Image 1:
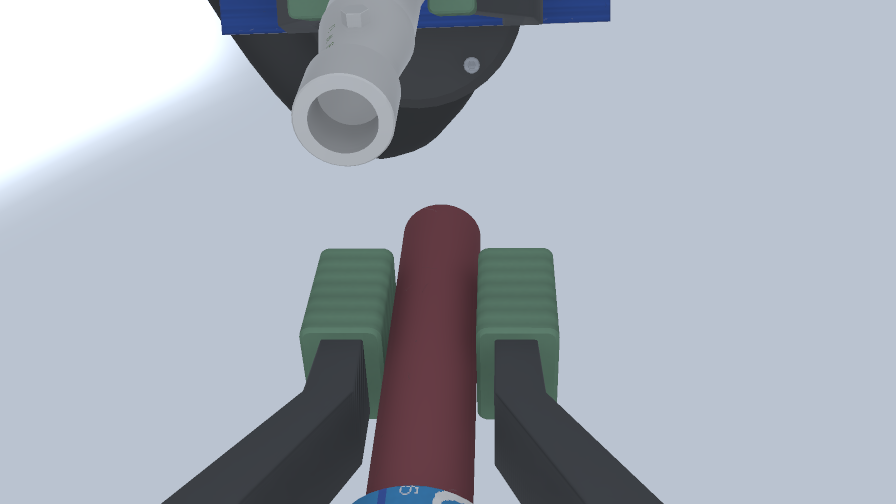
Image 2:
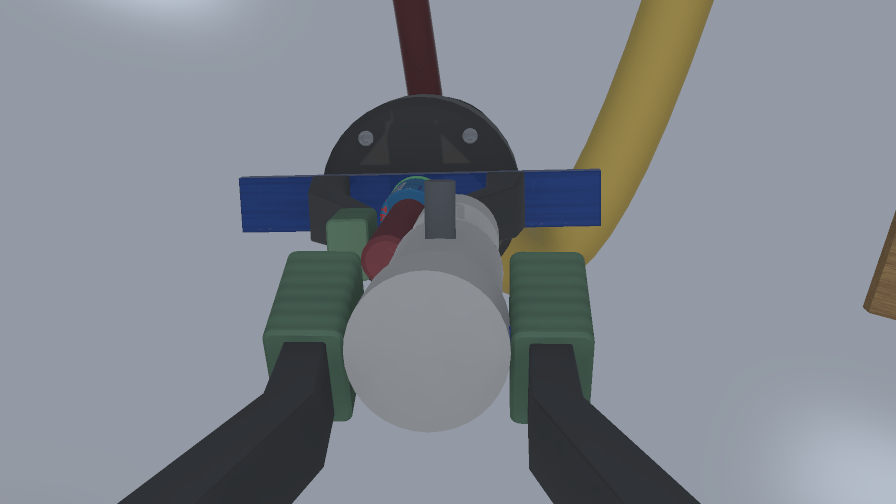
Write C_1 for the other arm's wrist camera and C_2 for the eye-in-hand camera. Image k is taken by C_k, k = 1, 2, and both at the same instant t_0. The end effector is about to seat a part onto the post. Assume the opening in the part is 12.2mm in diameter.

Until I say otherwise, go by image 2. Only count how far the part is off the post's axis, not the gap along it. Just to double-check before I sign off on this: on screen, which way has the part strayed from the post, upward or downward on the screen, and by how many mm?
Upward, 9.9 mm
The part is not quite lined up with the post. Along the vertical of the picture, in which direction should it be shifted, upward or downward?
Downward
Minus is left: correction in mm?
-17.2 mm
